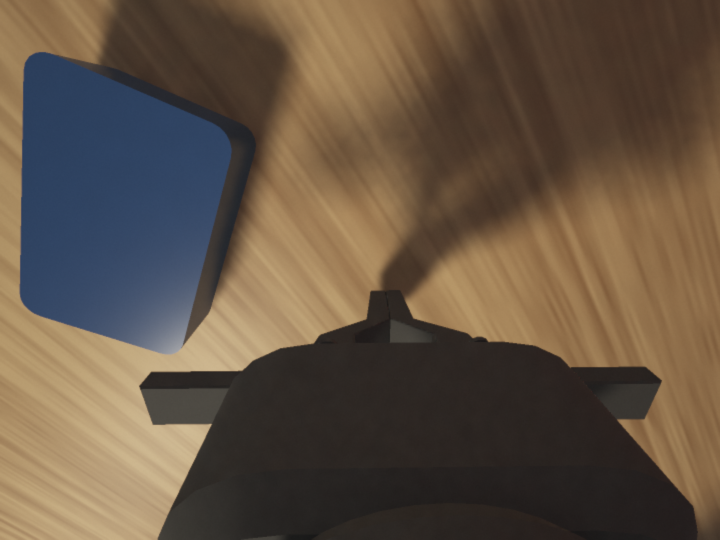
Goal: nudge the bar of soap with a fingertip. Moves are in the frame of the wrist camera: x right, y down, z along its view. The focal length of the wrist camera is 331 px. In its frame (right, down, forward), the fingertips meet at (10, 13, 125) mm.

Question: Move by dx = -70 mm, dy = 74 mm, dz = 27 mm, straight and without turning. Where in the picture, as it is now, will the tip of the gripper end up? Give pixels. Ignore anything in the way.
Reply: (227, 460)

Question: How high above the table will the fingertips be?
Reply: 9 mm

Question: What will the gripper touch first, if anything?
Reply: Nothing
